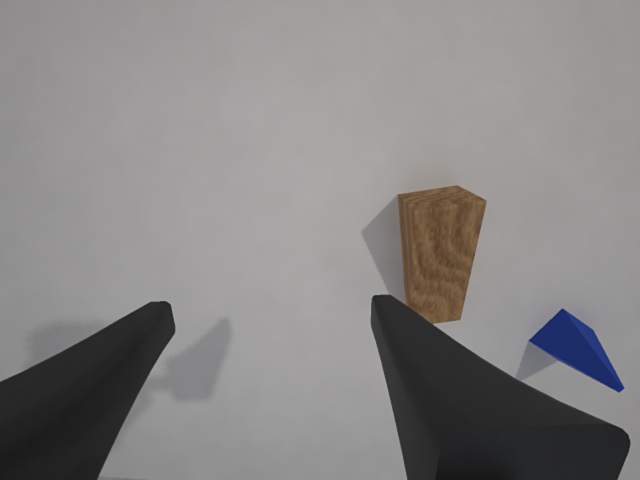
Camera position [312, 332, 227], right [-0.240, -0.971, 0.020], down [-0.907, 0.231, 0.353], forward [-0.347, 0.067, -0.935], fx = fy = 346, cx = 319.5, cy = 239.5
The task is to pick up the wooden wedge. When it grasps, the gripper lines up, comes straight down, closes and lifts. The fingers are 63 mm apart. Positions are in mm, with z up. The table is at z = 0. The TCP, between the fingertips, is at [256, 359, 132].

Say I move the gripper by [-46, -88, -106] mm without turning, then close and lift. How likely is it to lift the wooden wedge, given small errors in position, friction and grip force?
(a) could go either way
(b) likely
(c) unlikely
a
